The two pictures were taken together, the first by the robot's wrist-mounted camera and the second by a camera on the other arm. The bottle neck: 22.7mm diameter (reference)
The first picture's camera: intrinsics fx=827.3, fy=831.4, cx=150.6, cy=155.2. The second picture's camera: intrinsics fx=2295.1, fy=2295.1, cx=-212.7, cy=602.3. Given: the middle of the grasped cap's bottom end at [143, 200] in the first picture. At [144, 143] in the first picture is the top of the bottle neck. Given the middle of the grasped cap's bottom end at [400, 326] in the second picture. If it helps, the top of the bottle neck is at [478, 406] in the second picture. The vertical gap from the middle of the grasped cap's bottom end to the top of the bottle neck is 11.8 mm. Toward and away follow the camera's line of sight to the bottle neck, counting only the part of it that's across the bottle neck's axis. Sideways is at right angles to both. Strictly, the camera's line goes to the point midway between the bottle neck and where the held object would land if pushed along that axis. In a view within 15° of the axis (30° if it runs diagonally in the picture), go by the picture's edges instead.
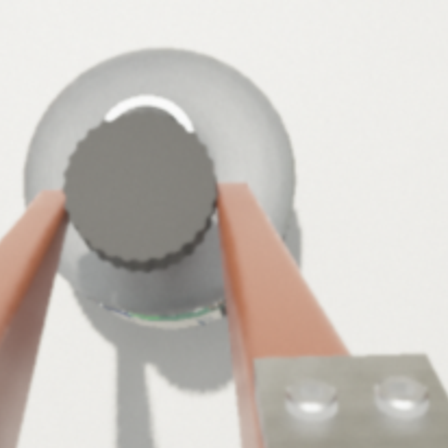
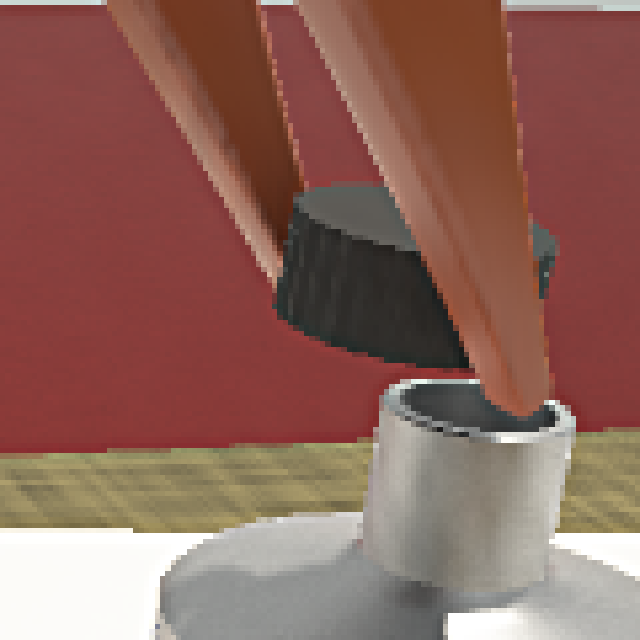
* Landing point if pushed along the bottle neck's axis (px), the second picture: [384, 423]
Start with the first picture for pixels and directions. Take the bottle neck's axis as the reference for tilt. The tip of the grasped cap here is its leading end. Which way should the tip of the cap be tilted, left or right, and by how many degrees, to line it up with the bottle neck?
Right, 3 degrees
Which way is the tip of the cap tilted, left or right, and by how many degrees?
Left, 3 degrees
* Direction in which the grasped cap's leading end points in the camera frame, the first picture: [0.05, 0.30, 0.95]
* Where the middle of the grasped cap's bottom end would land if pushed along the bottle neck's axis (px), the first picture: [149, 212]
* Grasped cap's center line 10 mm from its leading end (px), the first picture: [140, 187]
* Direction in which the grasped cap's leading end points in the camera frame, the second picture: [-0.11, 0.90, 0.43]
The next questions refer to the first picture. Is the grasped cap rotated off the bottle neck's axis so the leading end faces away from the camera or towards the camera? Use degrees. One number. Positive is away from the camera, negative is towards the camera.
-1
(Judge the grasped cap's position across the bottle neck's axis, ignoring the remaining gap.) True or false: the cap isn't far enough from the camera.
True
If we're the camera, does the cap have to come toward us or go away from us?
away from us
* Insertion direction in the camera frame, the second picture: [-0.05, 0.91, 0.41]
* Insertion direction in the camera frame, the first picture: [0.10, 0.26, 0.96]
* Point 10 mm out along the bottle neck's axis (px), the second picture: [493, 326]
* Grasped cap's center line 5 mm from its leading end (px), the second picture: [410, 284]
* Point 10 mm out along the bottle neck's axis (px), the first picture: [139, 130]
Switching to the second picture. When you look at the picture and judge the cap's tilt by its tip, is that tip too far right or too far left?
The tip is too far left.
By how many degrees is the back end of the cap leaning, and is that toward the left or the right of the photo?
3°, toward the right.
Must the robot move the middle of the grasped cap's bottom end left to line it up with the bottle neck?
No
